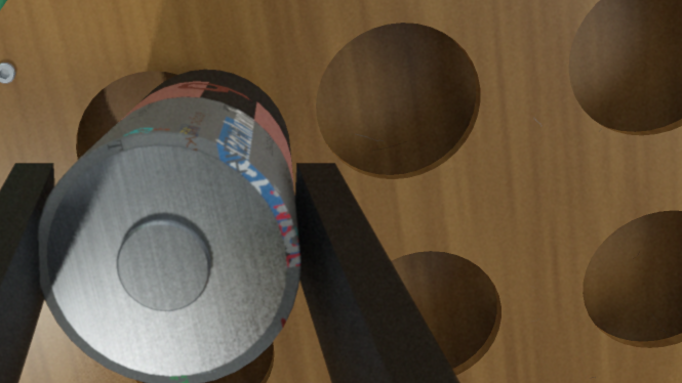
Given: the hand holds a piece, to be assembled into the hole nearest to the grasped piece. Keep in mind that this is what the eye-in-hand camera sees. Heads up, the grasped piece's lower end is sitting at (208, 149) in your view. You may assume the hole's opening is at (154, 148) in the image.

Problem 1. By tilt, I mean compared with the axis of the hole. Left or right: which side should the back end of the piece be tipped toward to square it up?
Right
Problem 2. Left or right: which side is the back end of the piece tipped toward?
Left
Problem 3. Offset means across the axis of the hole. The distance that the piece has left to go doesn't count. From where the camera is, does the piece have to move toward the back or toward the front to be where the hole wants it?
back
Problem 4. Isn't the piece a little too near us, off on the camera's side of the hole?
Yes
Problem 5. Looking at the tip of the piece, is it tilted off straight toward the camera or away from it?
Away
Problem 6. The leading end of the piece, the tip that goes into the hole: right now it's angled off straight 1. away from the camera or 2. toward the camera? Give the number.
1
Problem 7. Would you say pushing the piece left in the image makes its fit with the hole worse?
No
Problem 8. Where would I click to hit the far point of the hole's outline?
(151, 220)
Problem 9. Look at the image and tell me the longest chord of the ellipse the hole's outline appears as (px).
158
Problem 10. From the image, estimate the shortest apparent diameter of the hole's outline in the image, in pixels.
149
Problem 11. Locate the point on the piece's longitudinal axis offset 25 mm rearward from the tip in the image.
(195, 183)
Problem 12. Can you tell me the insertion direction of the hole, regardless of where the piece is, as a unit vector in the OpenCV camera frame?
[0.03, -0.27, 0.96]
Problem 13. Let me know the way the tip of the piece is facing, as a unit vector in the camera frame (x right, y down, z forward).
[0.13, -0.17, 0.98]
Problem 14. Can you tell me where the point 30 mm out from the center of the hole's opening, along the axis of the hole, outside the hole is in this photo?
(145, 204)
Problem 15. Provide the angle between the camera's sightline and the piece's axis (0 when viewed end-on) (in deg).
14
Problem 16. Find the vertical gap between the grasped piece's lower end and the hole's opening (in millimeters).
6
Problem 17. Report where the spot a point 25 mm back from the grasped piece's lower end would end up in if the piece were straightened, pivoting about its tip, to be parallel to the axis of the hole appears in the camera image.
(210, 198)
